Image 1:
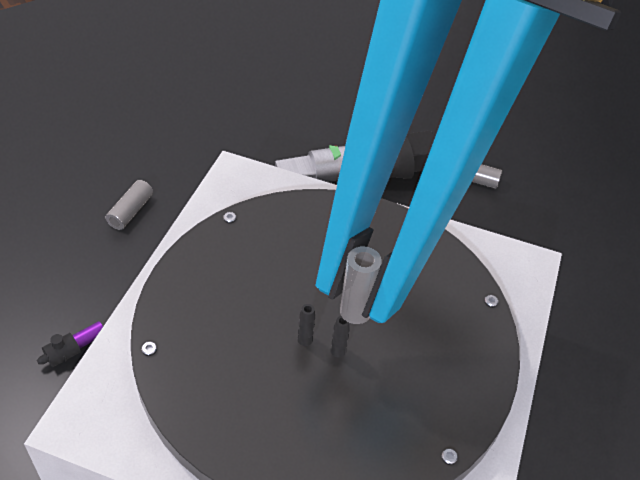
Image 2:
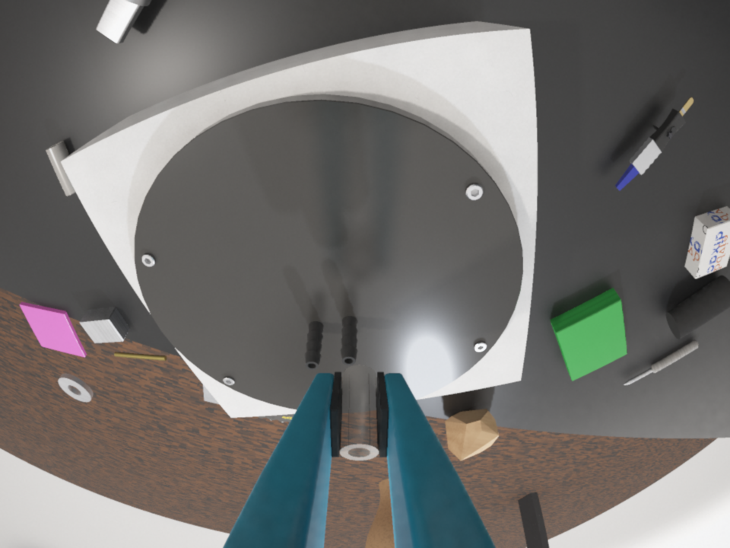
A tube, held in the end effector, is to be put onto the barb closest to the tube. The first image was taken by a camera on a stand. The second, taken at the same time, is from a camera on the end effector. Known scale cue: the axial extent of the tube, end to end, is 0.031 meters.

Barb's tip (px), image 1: [342, 320]
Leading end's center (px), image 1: [355, 311]
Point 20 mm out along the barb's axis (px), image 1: [347, 289]
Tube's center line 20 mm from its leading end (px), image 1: [361, 279]
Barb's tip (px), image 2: [348, 361]
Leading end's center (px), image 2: [359, 374]
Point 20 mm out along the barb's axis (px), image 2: [347, 405]
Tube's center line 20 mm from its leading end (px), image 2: [359, 422]
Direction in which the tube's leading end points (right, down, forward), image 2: [0.00, -0.61, 0.79]
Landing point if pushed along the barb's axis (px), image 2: [359, 358]
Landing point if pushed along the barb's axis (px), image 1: [353, 323]
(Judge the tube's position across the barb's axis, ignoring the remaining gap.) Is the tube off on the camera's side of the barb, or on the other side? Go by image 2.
the camera's side
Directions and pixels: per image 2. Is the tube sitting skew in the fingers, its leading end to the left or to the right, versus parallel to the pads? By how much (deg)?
0°
